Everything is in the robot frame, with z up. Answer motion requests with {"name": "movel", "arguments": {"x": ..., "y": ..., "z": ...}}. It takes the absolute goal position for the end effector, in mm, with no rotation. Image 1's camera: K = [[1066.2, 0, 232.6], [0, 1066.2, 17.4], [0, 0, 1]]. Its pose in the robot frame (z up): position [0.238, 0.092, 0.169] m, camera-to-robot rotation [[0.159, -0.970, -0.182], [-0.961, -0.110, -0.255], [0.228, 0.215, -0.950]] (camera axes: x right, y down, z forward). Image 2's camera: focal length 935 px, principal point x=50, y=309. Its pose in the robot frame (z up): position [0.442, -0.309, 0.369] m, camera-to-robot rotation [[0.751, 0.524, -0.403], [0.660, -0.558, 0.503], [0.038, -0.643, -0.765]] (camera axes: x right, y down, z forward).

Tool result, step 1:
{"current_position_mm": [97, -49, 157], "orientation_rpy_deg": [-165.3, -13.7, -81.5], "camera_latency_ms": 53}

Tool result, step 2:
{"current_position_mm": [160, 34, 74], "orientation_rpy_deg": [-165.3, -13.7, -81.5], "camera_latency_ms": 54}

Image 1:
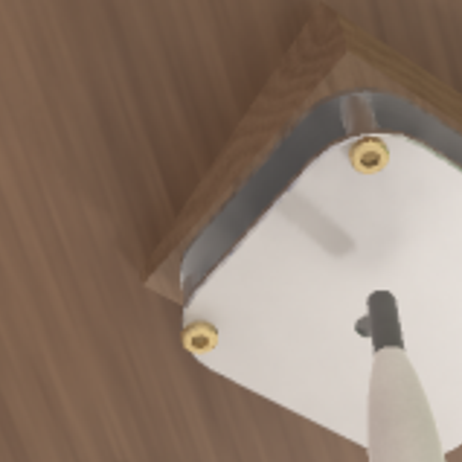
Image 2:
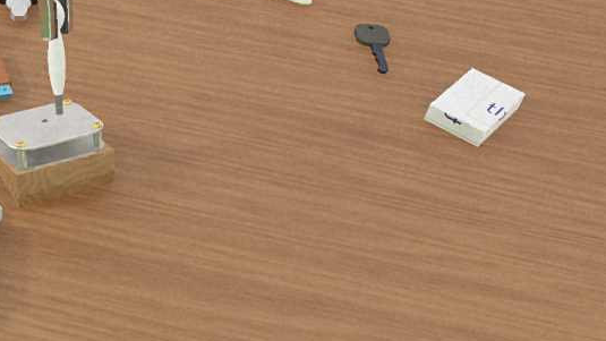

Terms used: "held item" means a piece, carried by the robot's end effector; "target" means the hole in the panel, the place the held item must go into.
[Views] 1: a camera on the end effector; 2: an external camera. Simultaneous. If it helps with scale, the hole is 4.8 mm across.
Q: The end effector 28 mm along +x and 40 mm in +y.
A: {"name": "movel", "arguments": {"x": 188, "y": 74, "z": 74}}

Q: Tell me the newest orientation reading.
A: [-165.3, -13.7, -81.5]

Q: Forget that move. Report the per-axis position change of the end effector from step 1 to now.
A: [63, 83, -83]
